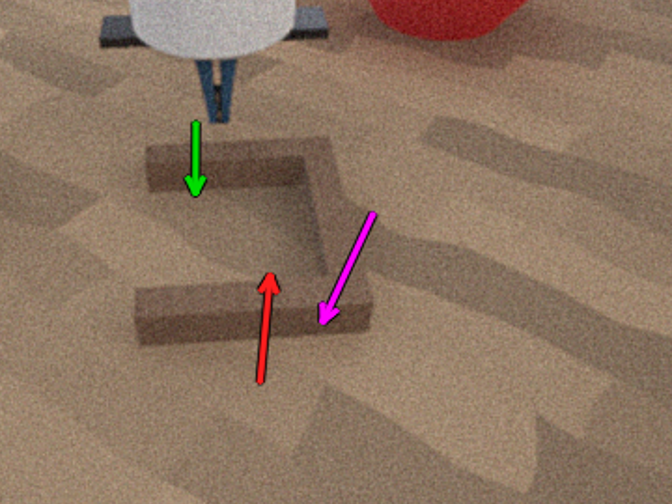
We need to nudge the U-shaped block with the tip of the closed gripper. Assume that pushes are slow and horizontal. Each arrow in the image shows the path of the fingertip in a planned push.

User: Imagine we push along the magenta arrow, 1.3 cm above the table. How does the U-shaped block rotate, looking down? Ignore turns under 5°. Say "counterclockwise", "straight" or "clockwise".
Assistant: clockwise
